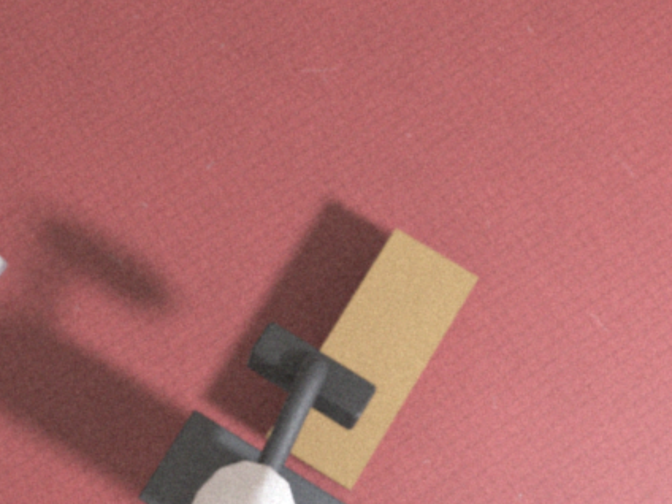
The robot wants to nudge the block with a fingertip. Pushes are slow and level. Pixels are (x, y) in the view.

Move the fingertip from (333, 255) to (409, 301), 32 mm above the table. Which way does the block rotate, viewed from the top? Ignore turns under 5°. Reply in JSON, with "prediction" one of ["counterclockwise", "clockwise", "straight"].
{"prediction": "clockwise"}
